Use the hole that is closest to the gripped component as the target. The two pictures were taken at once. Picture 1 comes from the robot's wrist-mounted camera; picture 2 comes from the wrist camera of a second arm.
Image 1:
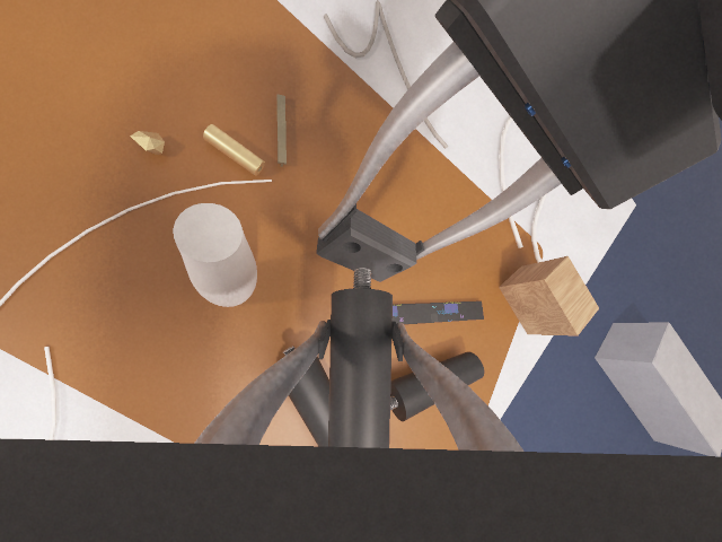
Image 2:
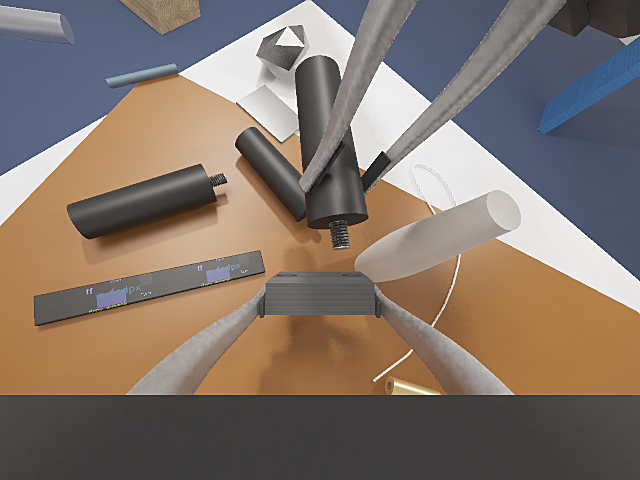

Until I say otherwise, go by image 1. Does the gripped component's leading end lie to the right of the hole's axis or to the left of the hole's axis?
Right
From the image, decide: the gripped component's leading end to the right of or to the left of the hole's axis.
Right
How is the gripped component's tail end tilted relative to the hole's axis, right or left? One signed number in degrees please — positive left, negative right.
0
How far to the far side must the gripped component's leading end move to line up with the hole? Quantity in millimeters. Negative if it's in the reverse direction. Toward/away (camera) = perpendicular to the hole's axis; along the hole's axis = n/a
-1.0
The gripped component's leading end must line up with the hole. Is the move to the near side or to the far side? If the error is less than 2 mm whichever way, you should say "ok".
ok
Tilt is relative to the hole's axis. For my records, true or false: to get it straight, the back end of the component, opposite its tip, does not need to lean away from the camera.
True
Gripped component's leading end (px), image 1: (362, 270)
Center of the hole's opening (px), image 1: (351, 247)
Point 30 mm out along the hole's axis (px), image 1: (349, 295)
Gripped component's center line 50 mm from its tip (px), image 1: (360, 366)
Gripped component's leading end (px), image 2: (341, 248)
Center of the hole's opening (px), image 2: (352, 275)
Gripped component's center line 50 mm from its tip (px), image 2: (329, 159)
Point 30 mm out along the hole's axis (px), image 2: (351, 219)
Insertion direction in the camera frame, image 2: [0.00, 1.00, -0.02]
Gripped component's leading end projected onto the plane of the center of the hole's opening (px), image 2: (341, 276)
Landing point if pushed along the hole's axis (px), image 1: (363, 249)
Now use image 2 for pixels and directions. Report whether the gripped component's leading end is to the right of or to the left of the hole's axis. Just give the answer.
Left
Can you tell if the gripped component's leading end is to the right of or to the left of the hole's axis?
Left
